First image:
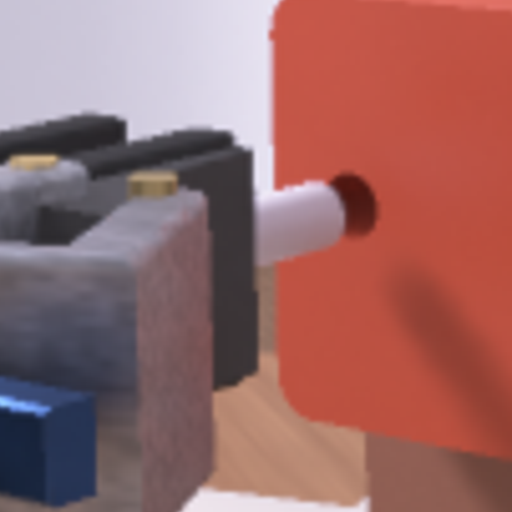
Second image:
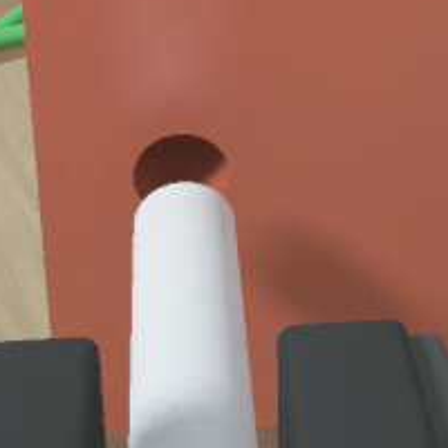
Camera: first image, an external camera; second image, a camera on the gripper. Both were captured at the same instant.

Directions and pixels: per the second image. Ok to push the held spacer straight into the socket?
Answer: Yes. It's lined up and straight, so guide it straight in.
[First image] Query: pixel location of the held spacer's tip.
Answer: [318, 215]
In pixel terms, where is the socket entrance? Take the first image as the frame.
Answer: [350, 206]
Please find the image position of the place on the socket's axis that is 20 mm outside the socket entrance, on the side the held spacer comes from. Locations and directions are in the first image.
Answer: [228, 238]
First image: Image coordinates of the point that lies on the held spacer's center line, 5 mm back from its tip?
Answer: [287, 223]
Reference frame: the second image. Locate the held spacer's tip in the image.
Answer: [184, 225]
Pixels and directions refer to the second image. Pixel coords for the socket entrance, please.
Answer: [181, 175]
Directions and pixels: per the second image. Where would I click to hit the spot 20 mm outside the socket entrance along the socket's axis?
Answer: [190, 386]
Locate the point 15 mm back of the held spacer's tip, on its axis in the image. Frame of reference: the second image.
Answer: [191, 394]
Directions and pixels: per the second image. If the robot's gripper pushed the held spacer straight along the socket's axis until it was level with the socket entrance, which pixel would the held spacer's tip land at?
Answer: [182, 176]
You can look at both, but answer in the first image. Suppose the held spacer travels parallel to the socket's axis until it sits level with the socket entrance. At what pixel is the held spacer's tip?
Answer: [351, 206]
